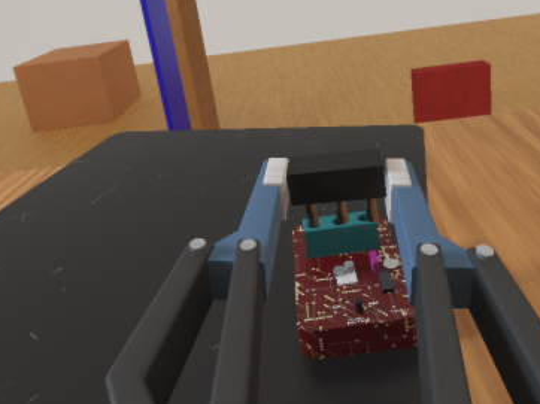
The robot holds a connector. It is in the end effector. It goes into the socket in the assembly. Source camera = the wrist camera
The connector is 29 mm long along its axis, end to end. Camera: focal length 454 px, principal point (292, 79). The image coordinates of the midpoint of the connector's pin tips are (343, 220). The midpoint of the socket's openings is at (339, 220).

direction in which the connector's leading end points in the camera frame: [0.16, 0.93, 0.34]
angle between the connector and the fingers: 89 degrees
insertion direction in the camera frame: [0.13, 0.95, 0.27]
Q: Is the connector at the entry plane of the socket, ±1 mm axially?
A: no
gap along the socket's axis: 16.3 mm
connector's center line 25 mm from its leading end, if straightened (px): (336, 166)
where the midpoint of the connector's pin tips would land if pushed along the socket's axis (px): (346, 254)
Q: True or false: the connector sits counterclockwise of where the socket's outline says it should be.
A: False.
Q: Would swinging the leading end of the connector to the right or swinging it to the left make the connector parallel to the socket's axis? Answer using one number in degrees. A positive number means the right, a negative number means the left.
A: -2
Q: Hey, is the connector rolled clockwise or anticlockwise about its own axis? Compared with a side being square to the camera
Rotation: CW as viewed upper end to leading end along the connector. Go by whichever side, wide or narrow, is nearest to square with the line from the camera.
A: clockwise
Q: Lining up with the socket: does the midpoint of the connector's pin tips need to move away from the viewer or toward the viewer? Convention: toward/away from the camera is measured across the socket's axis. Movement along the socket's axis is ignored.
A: away
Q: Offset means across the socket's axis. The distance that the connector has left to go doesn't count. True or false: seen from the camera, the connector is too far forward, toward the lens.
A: True
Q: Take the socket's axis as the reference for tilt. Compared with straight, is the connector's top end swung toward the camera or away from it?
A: The top end is swung toward the camera.
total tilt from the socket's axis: 4 degrees
